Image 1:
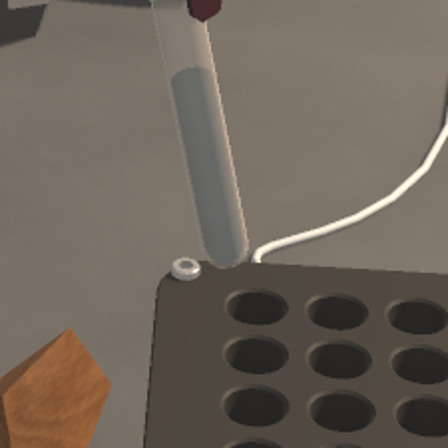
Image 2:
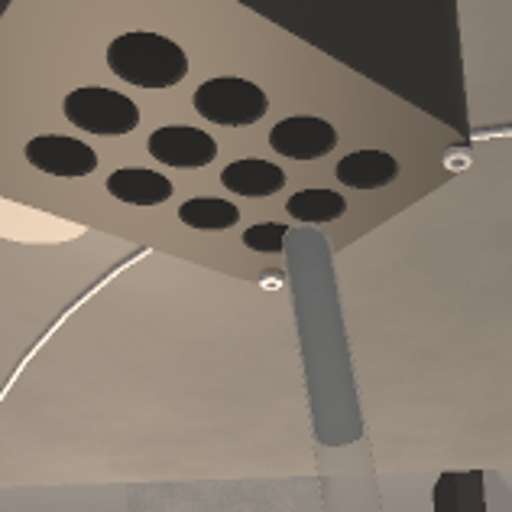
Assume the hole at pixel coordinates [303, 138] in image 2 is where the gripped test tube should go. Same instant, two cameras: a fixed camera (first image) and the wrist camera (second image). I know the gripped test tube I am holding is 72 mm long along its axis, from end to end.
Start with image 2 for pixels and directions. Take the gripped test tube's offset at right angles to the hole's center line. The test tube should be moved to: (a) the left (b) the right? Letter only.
b
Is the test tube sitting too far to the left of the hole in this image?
Yes
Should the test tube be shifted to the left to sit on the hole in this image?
No
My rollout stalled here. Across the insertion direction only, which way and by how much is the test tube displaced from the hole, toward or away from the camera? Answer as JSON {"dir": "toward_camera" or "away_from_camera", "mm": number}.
{"dir": "toward_camera", "mm": 8.9}
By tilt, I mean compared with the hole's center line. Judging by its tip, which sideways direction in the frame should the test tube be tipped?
Right
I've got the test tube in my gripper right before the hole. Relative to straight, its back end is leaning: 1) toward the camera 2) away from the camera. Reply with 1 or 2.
1
